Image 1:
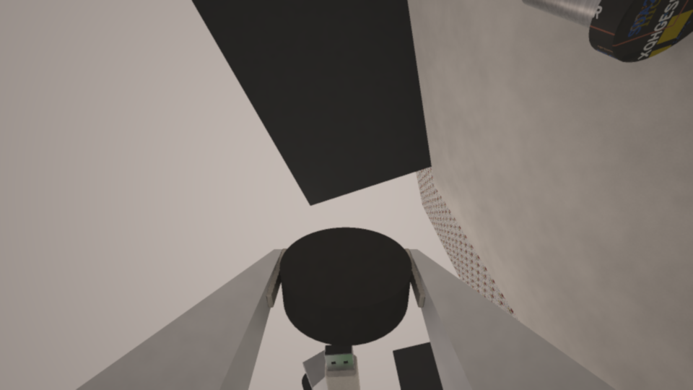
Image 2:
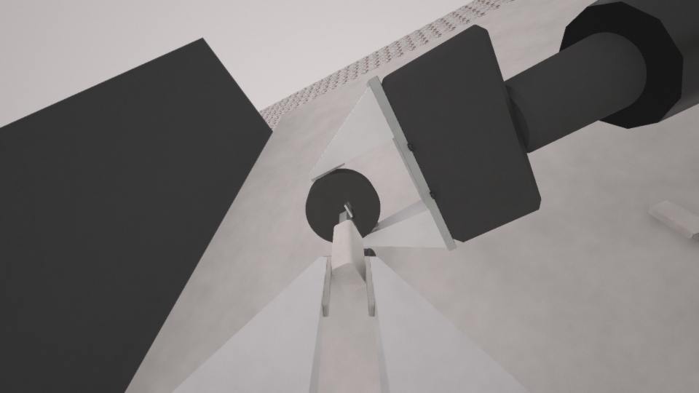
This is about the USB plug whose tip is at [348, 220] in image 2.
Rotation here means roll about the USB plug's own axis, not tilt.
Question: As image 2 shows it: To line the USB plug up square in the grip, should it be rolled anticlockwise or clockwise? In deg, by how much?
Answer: clockwise, 28 degrees
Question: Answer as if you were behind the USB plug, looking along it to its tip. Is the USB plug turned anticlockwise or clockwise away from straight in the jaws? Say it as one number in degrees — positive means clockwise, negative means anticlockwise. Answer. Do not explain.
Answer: -28
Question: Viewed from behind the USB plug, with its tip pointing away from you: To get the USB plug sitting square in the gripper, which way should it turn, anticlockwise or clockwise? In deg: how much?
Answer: clockwise, 28 degrees
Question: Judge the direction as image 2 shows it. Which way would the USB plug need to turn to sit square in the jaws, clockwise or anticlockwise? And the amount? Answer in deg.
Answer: clockwise, 28 degrees
